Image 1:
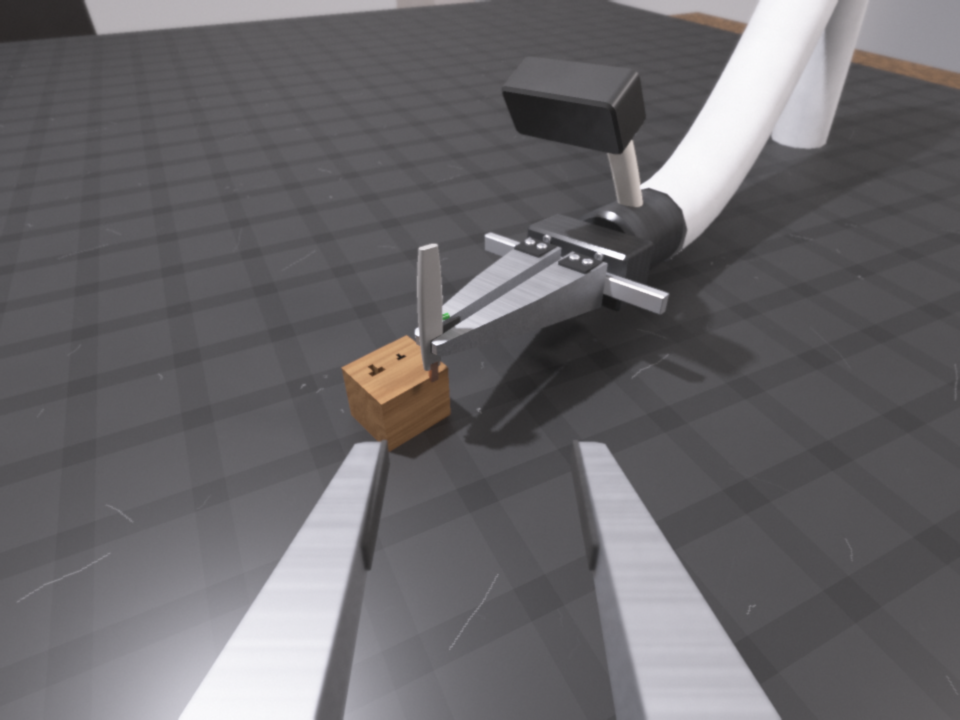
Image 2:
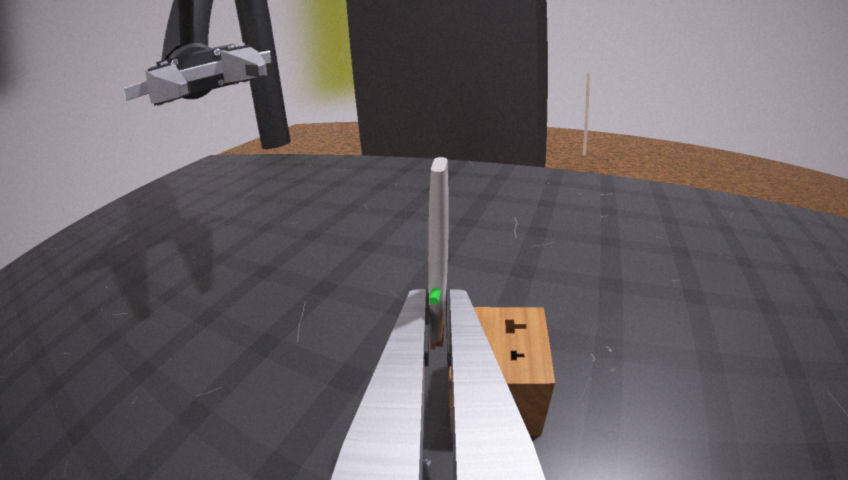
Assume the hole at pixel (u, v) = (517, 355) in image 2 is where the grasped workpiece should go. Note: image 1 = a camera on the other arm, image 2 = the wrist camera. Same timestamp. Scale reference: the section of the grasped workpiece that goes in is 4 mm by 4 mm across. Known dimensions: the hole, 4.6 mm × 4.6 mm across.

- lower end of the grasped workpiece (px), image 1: [432, 379]
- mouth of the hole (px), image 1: [399, 356]
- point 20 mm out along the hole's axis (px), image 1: [395, 323]
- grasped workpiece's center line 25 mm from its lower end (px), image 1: [430, 332]
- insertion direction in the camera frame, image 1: [0.00, 0.77, 0.64]
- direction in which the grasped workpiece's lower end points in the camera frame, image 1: [-0.02, 0.84, 0.54]
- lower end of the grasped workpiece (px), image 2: [437, 345]
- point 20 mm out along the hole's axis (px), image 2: [522, 309]
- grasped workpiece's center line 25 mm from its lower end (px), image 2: [438, 290]
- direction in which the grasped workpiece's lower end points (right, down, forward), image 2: [-0.01, 0.83, 0.56]
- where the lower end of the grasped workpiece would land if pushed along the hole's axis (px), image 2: [438, 351]
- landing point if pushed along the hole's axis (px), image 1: [432, 384]
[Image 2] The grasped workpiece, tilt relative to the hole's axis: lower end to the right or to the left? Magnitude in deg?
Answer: 4.1° left
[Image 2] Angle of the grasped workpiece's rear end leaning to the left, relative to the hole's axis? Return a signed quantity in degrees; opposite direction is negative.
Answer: -4.1
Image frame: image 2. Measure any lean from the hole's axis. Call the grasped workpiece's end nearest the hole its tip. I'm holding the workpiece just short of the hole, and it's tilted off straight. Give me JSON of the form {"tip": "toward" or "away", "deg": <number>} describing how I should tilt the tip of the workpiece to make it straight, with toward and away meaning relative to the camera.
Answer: {"tip": "toward", "deg": 5.6}
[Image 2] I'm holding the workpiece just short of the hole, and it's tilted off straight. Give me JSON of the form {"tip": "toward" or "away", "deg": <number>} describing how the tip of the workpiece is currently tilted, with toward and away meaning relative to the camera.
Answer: {"tip": "away", "deg": 5.6}
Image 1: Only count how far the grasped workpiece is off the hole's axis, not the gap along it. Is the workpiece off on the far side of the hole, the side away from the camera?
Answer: No
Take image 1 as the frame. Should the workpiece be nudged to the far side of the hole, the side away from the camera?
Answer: Yes
